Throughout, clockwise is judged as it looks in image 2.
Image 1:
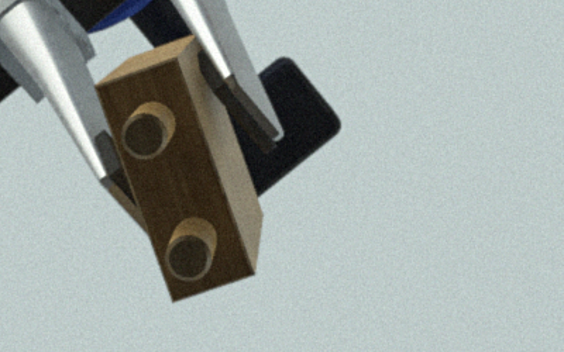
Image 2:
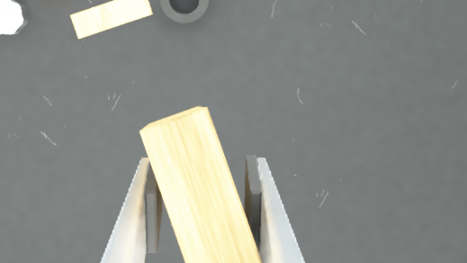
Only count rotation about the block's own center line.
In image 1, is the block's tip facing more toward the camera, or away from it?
Toward

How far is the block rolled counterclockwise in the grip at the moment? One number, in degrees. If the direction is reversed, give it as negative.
19

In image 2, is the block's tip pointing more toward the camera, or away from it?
Away
